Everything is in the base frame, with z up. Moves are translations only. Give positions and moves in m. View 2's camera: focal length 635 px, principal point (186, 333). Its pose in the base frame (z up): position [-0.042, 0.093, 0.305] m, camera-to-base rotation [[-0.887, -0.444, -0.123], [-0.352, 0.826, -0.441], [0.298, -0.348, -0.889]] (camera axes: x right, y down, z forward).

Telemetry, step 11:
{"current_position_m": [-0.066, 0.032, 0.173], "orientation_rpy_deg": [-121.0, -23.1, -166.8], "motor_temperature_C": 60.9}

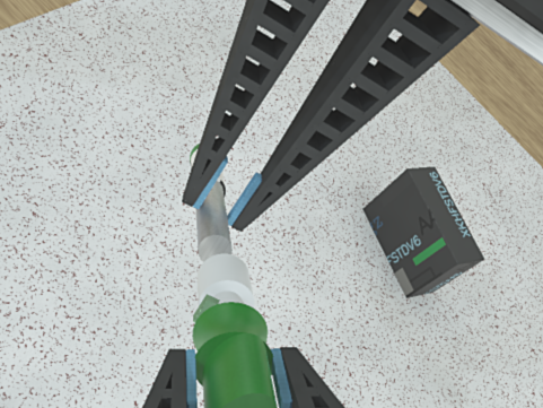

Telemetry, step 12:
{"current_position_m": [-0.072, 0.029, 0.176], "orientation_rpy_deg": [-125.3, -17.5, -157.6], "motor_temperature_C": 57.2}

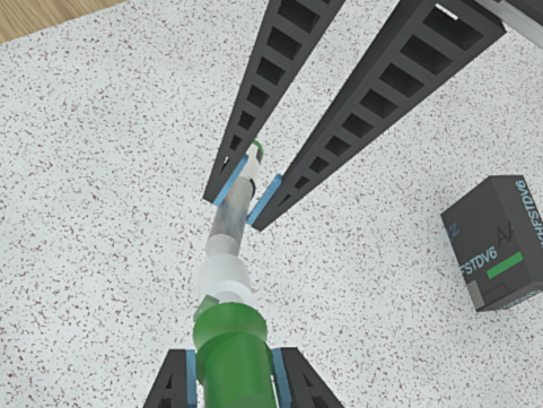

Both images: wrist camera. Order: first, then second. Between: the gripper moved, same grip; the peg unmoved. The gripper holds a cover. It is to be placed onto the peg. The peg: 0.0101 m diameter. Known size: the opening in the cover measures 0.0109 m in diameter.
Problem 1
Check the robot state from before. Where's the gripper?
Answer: [-0.072, 0.029, 0.176]
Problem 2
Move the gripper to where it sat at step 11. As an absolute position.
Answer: [-0.066, 0.032, 0.173]
